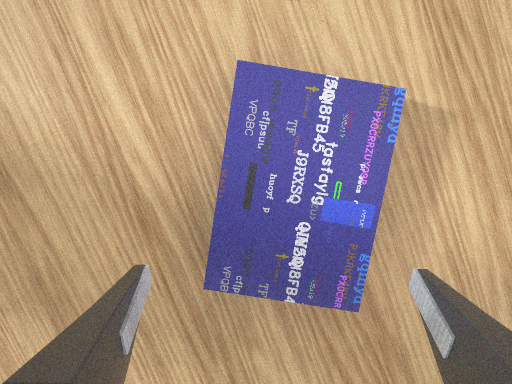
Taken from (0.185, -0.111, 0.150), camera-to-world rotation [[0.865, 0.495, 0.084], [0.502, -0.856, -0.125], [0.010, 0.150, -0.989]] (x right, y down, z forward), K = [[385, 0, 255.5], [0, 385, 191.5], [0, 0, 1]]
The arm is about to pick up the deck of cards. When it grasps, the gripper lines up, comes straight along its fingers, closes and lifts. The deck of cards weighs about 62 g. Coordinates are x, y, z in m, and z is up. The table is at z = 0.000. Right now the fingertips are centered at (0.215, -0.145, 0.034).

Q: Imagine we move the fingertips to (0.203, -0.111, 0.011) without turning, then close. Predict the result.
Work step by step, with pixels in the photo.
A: Open fingertips: (182, 156) and (409, 160)
Their height above the table: 0.011 m
Way in: clear.
The fingers overlap it by 0.008 m from their tips.
Width at the pads: 0.058 m
Once gripped, the pads press on it about 5° from head-on.
Weight: about 62 g
Center of mass: (298, 189)
The pads can hold that.
Answer: It's held firmly, and lifts cleanly.
